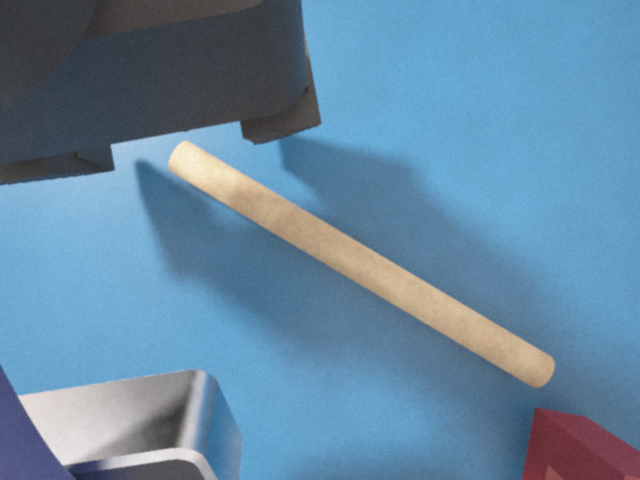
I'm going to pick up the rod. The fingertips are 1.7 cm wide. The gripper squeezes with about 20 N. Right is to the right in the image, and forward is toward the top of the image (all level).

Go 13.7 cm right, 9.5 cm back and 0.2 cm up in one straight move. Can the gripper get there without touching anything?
Yes
